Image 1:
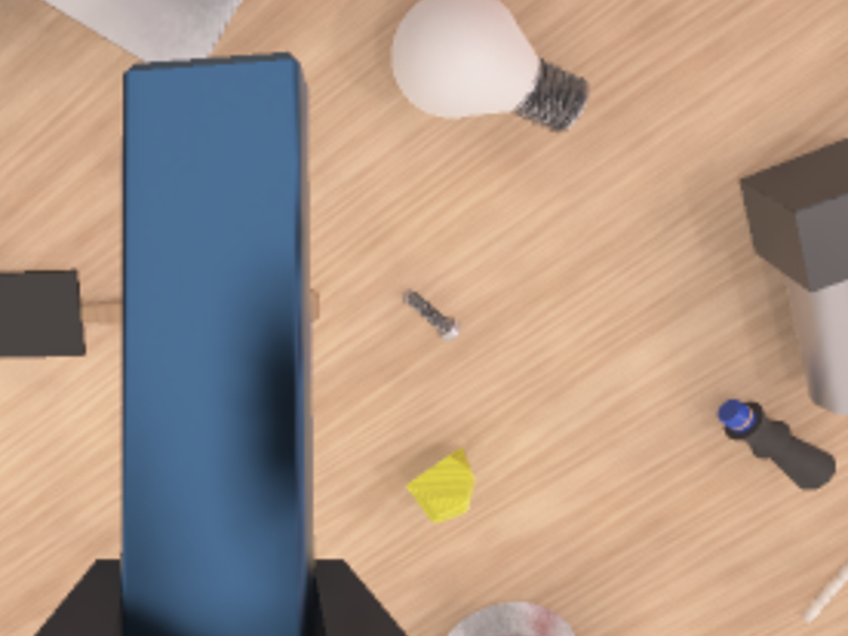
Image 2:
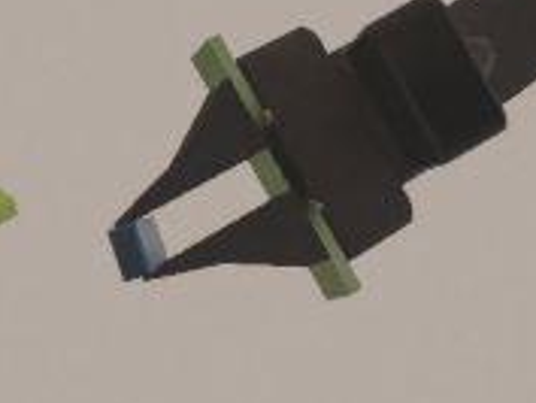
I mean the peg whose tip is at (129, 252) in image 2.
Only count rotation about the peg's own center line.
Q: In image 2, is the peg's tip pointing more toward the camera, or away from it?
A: toward

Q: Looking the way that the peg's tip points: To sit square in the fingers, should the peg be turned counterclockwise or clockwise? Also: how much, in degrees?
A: 11° clockwise

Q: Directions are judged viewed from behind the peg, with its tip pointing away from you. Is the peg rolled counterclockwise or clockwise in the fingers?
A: counterclockwise

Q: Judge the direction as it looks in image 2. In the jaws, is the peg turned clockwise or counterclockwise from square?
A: clockwise
